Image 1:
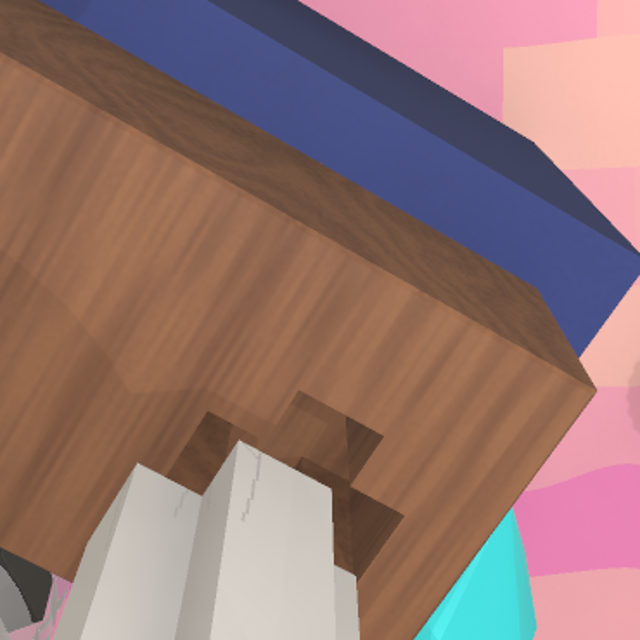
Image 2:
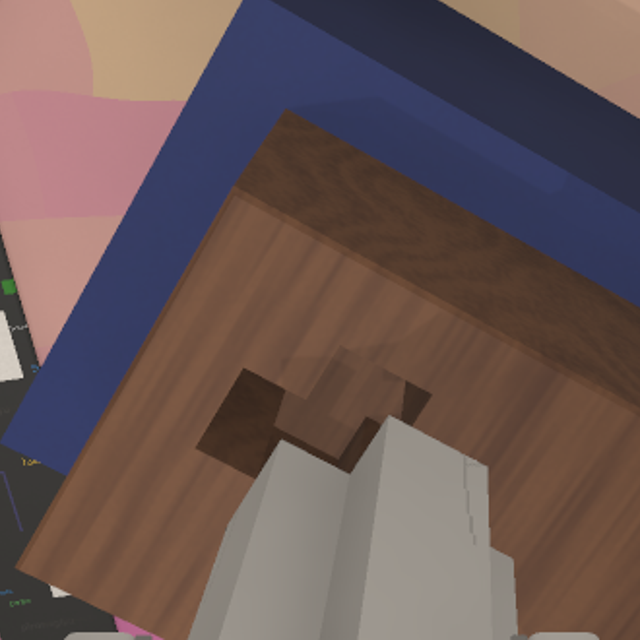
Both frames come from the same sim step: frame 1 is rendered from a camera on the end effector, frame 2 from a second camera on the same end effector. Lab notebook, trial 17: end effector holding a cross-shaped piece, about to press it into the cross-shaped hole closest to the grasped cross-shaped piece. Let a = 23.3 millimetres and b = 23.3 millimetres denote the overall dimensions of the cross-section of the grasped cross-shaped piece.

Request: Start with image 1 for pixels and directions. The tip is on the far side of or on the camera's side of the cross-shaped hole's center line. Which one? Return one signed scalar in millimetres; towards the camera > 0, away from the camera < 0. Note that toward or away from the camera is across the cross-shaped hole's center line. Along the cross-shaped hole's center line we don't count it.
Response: 0.2

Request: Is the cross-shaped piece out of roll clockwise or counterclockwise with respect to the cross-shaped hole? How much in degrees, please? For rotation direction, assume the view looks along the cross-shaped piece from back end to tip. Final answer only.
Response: 0°

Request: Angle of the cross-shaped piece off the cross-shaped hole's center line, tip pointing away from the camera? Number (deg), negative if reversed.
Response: 0

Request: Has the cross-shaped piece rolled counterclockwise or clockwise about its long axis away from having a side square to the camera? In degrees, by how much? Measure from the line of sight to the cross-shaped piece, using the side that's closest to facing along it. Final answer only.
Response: 22° clockwise

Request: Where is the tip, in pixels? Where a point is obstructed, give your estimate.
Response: [222, 559]

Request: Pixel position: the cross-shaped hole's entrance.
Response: [282, 501]

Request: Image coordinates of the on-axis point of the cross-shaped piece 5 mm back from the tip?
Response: [216, 597]

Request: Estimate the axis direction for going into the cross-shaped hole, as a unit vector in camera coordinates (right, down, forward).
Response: [0.00, -0.24, 0.97]

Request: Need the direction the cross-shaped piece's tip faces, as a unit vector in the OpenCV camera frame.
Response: [0.00, -0.24, 0.97]

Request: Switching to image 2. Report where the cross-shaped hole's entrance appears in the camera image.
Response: [326, 463]

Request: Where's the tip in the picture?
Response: [371, 541]

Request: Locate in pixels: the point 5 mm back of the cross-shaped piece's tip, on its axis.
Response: [365, 582]

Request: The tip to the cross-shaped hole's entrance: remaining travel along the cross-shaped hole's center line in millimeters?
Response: 10.0 mm

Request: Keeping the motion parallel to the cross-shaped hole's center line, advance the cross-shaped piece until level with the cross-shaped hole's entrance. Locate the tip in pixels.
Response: [381, 470]

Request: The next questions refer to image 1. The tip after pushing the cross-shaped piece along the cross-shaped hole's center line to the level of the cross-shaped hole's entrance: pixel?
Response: [231, 494]
